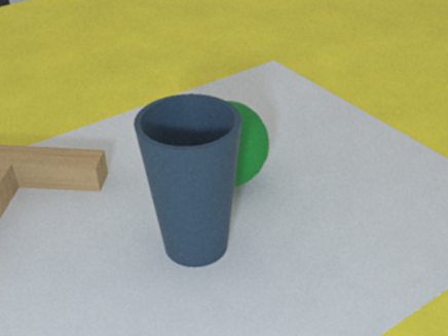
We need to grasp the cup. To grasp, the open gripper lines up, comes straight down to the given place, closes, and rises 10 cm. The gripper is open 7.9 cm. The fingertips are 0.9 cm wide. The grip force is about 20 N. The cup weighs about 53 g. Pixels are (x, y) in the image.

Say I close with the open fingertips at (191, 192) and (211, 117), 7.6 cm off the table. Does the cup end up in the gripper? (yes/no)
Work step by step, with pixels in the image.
Way in: clear.
The fingers overlap it by 2.3 cm from their tips.
Width at the pads: 5.9 cm
Once gripped, the pads press on it about 5° from head-on.
Weight: about 53 g
Center of mass: (192, 189), 0.7 cm horizontally from the middle of where it's gripped
The pads can hold that.
Answer: yes
